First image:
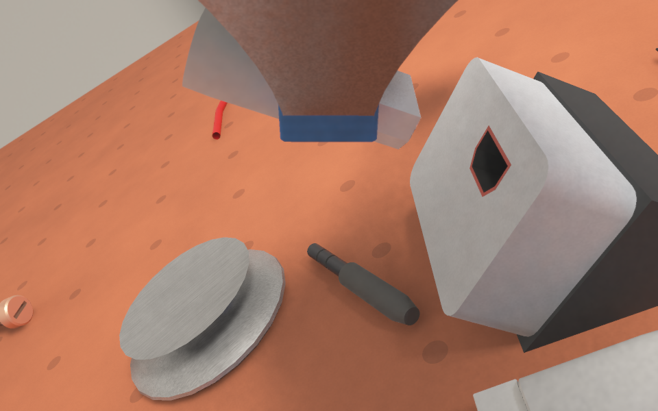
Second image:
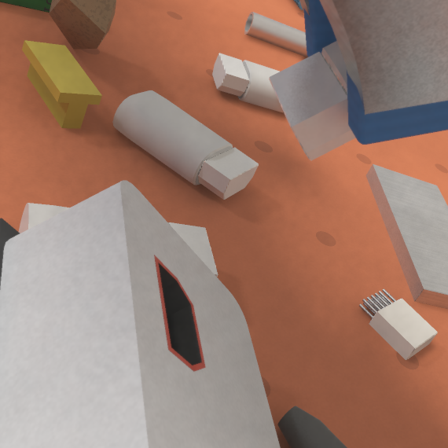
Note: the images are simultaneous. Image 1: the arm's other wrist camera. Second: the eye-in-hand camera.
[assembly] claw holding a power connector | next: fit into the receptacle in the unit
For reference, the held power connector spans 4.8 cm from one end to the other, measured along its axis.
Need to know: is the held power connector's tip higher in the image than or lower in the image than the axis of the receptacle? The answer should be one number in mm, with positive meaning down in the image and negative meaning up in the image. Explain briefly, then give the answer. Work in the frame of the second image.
Tip at (290, 122), receptacle at (180, 317)
Gap along the axis ≈ 34.4 mm
Pushed straight in, it lands at (130, 205)
Its miss has a component of 122.9 px up in the image
Scale that way ≈ 5.36 px/mm
Offset = 122.9 / 5.36 = 22.9 mm
Answer: -22.9
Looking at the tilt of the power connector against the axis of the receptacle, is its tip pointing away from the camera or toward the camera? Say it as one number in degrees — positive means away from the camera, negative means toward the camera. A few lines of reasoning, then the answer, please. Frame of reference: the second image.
Tip at (290, 122)
10 mm back along its center line: (336, 98)
If it were straight, that would be at (336, 98)
The difference has a component of 0.0 px away from the camera
At about 0.52 px/mm, that's 0.0 / 0.52 = 0.0 mm
Its back end leans asin(0.0 / 10) = 0° that way
Answer: 0
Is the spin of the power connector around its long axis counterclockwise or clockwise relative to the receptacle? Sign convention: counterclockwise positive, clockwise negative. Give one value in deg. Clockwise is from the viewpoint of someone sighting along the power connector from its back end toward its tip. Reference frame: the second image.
-4
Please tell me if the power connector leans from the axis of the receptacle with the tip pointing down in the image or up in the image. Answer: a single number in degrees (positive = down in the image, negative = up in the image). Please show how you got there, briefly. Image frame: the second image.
Tip at (290, 122)
10 mm back along its center line: (336, 98)
If it were straight, that would be at (336, 98)
The difference has a component of 0.3 px down in the image
At about 5.28 px/mm, that's 0.3 / 5.28 = 0.1 mm
Its back end leans asin(0.1 / 10) = 1° that way, so its tip points up in the image
Answer: -1
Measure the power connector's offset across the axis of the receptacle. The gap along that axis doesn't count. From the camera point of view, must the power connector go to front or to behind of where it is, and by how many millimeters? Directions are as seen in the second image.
To front, 6.4 mm
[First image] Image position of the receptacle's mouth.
(487, 163)
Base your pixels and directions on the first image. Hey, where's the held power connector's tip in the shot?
(406, 114)
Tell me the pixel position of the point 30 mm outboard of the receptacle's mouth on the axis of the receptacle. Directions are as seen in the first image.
(390, 130)
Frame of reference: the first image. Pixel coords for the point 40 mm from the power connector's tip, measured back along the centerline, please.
(235, 56)
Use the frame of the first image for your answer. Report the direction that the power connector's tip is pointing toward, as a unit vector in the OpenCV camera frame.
[0.94, 0.28, 0.21]
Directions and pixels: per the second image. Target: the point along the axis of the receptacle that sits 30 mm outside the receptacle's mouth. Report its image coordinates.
(325, 242)
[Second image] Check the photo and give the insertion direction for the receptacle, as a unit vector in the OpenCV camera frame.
[-0.89, 0.46, -0.01]
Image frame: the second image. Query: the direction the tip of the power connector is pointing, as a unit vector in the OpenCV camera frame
[-0.89, 0.46, -0.02]
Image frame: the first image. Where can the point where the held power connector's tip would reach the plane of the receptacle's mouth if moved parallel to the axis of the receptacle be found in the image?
(535, 160)
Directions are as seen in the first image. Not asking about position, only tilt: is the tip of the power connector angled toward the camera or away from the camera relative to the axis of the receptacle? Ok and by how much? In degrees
0 degrees
